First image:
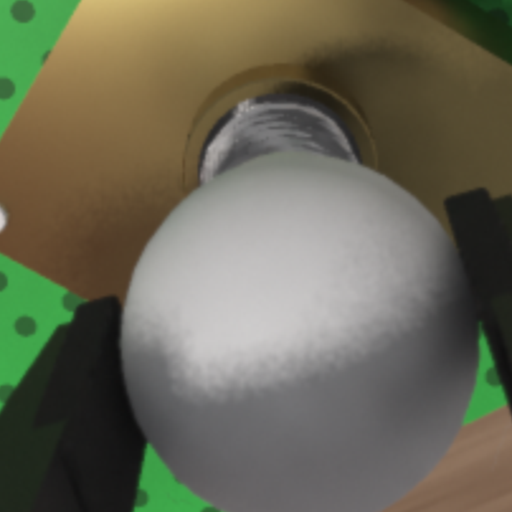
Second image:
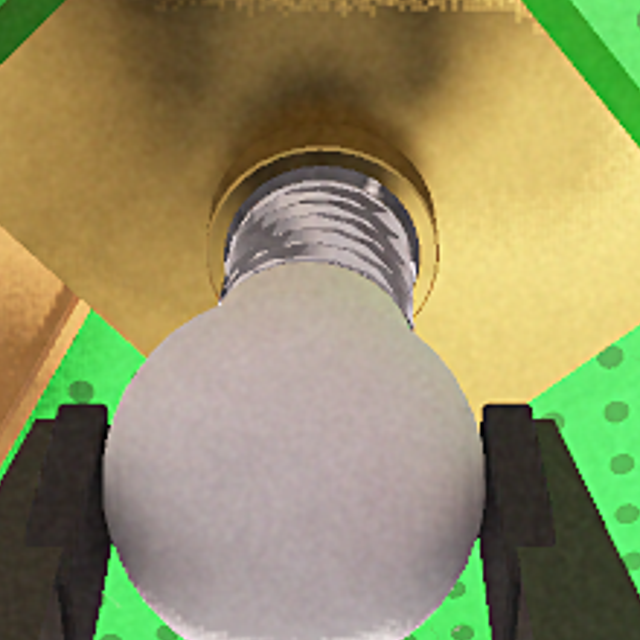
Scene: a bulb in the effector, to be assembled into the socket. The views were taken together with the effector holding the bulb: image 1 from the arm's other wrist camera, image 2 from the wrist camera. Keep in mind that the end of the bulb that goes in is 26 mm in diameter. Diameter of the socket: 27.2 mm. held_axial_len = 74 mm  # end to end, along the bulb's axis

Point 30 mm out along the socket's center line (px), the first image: (278, 251)
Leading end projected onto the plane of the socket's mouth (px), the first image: (280, 171)
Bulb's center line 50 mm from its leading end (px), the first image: (298, 320)
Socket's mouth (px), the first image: (280, 172)
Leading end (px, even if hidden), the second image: (322, 261)
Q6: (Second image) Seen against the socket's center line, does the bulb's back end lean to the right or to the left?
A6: Left
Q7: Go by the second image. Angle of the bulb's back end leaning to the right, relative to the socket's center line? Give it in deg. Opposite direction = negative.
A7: -3
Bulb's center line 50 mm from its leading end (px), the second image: (296, 465)
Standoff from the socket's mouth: 0.8 mm
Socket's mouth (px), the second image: (322, 258)
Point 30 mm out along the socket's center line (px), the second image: (321, 370)
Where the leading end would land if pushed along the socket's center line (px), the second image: (322, 259)
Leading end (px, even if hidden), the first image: (279, 173)
